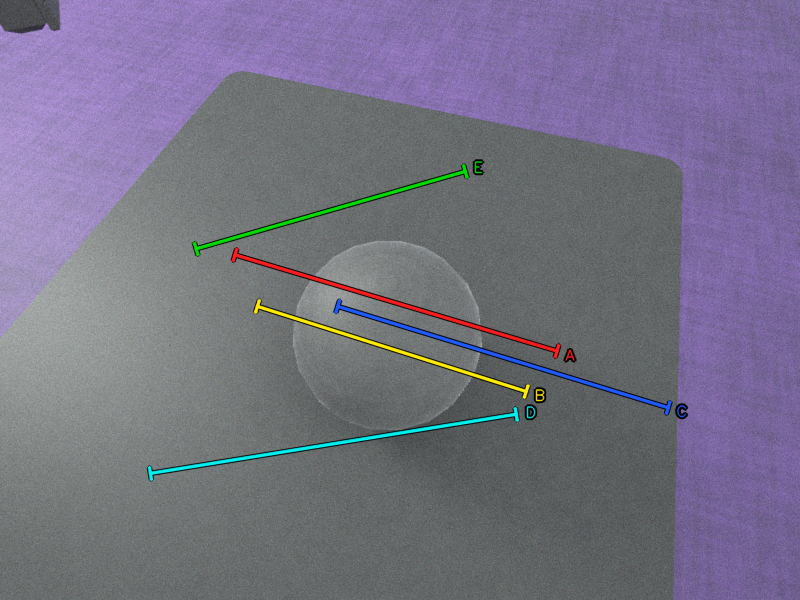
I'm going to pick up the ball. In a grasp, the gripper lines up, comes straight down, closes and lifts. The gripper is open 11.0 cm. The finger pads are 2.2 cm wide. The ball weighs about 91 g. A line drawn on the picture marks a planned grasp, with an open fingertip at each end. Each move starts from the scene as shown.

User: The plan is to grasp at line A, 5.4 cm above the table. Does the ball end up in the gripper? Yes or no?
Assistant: No

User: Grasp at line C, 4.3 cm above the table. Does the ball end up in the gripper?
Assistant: No.

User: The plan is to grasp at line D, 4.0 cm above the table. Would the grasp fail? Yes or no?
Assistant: Yes

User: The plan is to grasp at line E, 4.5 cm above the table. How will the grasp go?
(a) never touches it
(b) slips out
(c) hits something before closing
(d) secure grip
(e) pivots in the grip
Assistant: a
